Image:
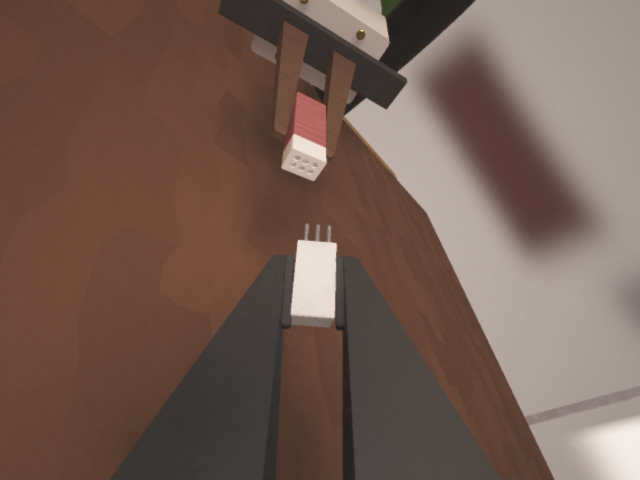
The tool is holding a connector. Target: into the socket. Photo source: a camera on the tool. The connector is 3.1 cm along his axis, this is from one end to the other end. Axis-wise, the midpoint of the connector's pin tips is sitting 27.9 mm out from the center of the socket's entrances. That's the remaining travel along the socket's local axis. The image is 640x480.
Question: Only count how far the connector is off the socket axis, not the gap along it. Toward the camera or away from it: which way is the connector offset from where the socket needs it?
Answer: Away
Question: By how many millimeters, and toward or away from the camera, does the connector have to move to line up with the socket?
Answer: 2.1 mm toward the camera.
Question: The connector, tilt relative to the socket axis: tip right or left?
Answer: Right
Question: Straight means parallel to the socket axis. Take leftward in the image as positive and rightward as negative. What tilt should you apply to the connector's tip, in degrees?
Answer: 2°
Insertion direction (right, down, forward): [0.01, -0.79, 0.61]
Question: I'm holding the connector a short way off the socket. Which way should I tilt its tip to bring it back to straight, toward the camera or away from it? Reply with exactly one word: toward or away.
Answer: away
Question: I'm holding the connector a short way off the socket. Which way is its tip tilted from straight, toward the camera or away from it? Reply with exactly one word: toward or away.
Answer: toward
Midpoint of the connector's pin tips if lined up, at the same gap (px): x=300, y=224
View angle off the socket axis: 40°
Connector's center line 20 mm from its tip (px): x=313, y=285
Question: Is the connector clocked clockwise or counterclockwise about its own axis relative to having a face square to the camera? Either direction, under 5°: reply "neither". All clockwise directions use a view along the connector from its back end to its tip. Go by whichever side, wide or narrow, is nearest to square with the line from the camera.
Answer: neither
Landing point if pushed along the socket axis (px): x=318, y=170
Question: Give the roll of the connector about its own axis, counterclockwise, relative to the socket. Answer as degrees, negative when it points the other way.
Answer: 24
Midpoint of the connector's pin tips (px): x=317, y=229
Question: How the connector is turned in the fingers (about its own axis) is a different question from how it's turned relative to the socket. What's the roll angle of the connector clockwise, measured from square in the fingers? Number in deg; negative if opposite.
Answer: 3
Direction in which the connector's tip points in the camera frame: [0.05, -0.84, 0.55]
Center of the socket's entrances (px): x=303, y=165
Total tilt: 5°
